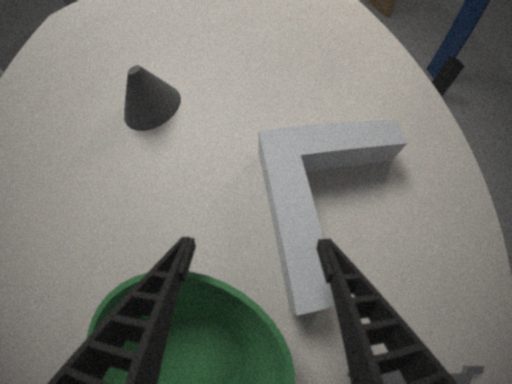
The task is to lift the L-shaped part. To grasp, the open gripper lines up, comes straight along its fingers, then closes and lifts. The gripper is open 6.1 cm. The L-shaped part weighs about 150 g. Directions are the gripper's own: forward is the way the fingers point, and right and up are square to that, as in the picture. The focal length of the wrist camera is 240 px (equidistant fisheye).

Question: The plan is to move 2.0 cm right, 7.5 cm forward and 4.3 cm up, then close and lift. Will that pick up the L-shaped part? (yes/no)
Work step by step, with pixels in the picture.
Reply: Open fingertips: [242, 124] and [327, 127]
Their height above the table: 3.8 cm
Way in: clear.
Between the pads: nothing. They close 0.7 cm to the side of it.
Answer: no
